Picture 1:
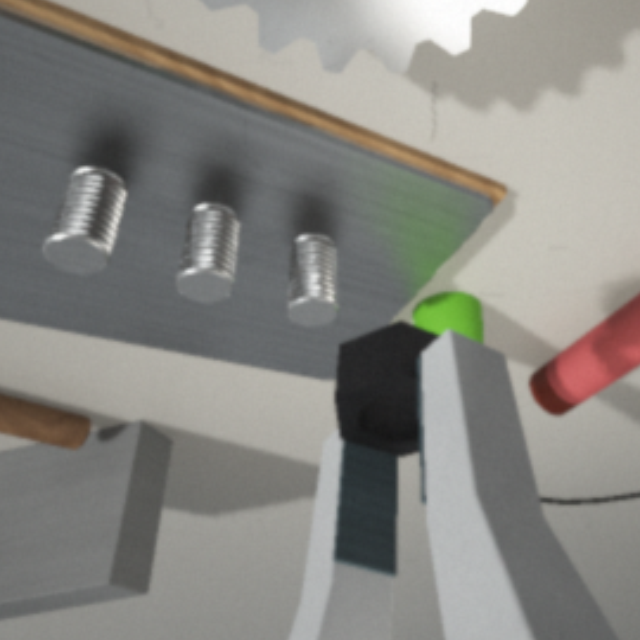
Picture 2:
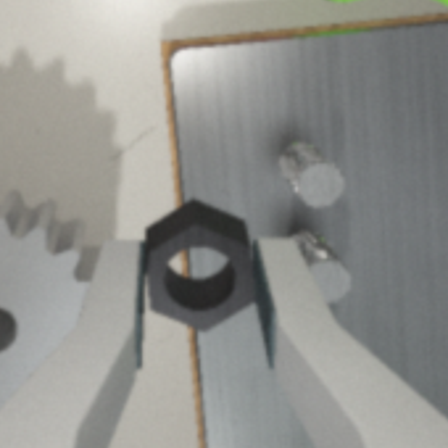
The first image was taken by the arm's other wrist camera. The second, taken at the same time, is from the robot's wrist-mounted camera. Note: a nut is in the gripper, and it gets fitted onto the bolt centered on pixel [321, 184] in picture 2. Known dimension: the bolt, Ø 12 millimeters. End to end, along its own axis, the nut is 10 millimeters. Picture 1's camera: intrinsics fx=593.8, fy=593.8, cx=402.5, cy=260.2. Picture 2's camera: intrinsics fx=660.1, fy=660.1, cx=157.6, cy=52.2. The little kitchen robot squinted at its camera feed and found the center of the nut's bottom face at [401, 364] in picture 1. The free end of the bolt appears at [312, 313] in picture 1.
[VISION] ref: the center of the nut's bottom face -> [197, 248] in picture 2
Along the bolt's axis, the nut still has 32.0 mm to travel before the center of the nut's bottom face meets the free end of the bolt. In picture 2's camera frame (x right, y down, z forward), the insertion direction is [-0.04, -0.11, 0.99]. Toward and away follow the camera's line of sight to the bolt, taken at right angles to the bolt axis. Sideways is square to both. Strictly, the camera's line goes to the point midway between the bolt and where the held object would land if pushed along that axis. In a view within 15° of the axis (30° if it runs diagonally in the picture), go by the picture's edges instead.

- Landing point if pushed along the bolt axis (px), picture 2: [183, 196]
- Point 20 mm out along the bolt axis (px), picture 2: [348, 213]
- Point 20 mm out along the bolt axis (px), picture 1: [312, 390]
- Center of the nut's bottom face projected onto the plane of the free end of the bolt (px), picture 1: [386, 222]
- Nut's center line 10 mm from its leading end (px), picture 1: [401, 418]
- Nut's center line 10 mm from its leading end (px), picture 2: [199, 278]

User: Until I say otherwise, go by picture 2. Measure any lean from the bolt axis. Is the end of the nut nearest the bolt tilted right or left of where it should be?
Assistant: right
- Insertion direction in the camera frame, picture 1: [-0.09, -0.76, 0.64]
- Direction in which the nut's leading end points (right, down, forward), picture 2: [0.01, -0.25, 0.97]

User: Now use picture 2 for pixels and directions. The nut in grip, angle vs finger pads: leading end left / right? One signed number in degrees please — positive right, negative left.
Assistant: 0
